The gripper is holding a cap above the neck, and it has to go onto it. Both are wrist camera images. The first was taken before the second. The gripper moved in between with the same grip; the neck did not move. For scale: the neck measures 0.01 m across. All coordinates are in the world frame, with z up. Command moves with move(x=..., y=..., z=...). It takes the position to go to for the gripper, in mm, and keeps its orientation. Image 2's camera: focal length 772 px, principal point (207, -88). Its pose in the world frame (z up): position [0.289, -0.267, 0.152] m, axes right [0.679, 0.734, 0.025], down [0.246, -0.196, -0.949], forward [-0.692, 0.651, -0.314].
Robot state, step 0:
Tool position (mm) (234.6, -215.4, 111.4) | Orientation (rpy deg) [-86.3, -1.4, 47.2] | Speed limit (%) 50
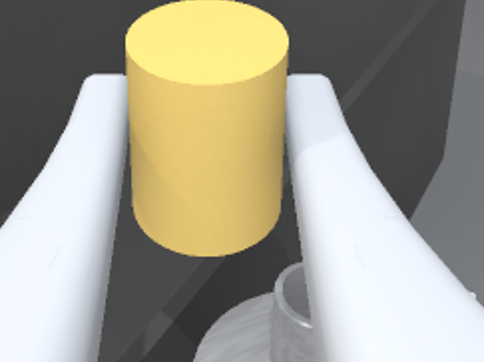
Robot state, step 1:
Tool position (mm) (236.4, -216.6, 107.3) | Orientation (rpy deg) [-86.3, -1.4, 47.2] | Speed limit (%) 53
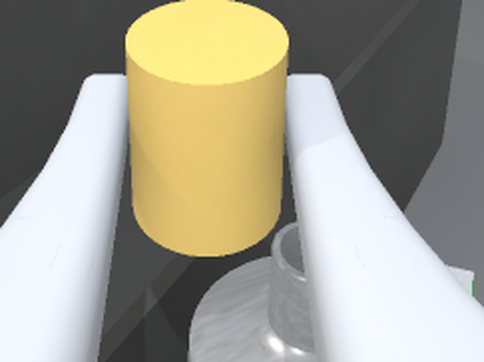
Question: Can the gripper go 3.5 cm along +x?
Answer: move(x=271.4, y=-216.6, z=107.3)
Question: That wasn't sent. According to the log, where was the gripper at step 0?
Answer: (234.6, -215.4, 111.4)
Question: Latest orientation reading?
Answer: [-86.3, -1.4, 47.2]
